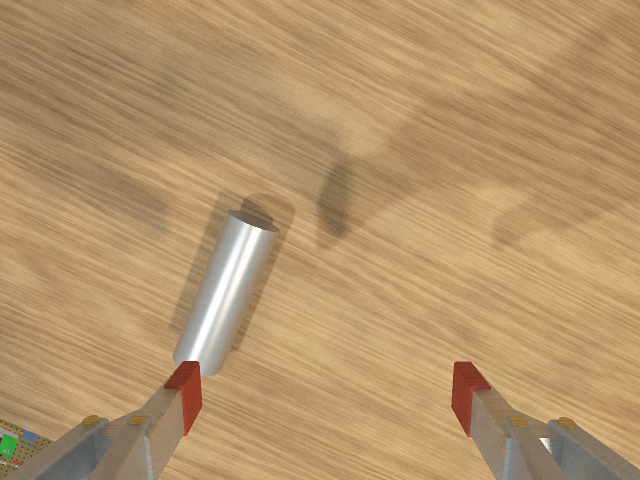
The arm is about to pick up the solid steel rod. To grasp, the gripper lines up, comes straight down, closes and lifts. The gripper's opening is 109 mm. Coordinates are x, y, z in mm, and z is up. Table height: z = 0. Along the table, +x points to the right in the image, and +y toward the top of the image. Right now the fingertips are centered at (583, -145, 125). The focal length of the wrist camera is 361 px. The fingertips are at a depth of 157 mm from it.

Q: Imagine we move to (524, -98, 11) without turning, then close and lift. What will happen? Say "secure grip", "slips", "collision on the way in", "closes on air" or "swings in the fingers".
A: swings in the fingers

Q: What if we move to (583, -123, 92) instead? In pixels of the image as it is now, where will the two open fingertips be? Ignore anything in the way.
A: (220, 308) and (432, 308)

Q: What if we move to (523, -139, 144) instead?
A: (28, 396) and (312, 396)

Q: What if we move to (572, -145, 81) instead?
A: (208, 339) and (404, 339)
